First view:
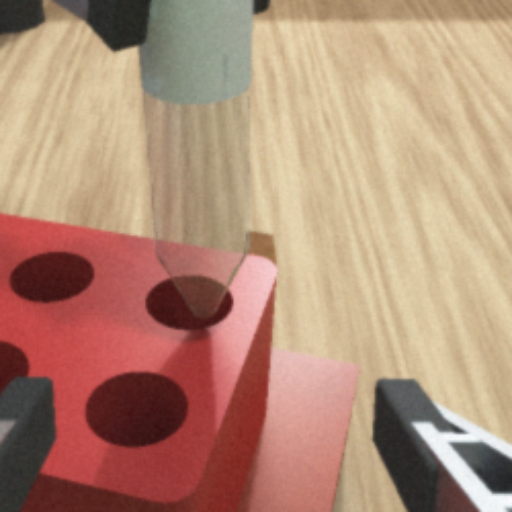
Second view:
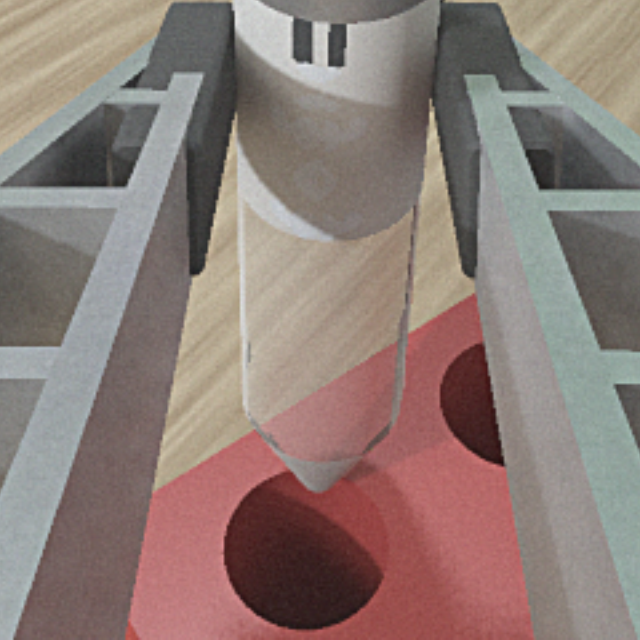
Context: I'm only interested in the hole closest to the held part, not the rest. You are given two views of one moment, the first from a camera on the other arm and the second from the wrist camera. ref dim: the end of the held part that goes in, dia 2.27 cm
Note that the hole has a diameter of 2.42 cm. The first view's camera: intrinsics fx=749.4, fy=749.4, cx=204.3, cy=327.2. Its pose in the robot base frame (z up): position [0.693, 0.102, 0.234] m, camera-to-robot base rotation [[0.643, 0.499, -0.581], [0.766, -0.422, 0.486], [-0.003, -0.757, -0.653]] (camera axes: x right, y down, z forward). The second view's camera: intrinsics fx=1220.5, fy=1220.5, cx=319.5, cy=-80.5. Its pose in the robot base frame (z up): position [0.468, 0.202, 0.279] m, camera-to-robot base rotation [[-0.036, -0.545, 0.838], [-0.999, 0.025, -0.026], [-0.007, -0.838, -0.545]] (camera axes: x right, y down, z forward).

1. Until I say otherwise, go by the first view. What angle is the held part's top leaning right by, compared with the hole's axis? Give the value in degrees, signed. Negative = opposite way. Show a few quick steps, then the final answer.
Bottom at [204, 311]
50 mm back along its center line: [198, 137]
If it were straight, that would be at [203, 134]
The difference has a component of 5.2 px left
At about 4.58 px/mm, that's 5.2 / 4.58 = 1.1 mm
Its top leans asin(1.1 / 50) = 1° that way, so its bottom points right
Final answer: -1
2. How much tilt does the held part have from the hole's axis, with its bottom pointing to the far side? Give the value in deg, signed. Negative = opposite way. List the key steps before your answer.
If it were straight, the held part would be seen about 50° from end-on
It's seen about 49° from end-on
Its top leans 50 - 49 = 1° to the near side, so its bottom points to the far side
Final answer: 1
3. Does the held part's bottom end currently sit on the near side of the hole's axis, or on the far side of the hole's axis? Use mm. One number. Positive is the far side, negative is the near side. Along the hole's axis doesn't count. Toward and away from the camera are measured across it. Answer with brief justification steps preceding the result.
The first view: bottom at [204, 311], hole at [189, 301]
The second view: bottom at [318, 474], hole at [306, 545]
Let g be the gap along the axis, d the offset away from the first view's camera, and s the offset to the right in the first view
s ≈ 3.9 mm
In the first view it looks -2.7 mm out along the axis: 0.78 g + 0.63 d - 0.01 s = -2.7
In the second view it looks 9.4 mm out along the axis: 0.5 g - 0.68 d + 0.54 s = 9.4
Solving: g = 3.3 mm, d = -8.3 mm
Final answer: -8.3
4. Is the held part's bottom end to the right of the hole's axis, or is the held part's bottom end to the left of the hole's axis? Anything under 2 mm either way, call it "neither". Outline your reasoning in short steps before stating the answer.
Bottom at [204, 311], hole at [189, 301]
Gap along the axis ≈ 3.3 mm
Pushed straight in, it lands at [204, 320]
Its miss has a component of 14.6 px right
Scale that way ≈ 3.71 px/mm
Offset = 14.6 / 3.71 = 3.9 mm
Final answer: right
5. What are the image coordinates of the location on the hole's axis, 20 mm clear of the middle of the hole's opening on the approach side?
[188, 240]
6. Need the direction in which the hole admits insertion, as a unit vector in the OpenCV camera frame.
[0.00, 0.76, 0.65]
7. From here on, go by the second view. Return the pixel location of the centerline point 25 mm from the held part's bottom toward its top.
[323, 368]
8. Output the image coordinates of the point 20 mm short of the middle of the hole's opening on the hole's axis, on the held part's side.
[304, 463]
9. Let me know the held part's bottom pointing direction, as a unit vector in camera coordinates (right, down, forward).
[-0.02, 0.84, 0.54]
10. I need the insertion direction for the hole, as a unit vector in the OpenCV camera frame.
[0.01, 0.84, 0.55]
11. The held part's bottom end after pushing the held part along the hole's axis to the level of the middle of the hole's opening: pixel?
[319, 487]
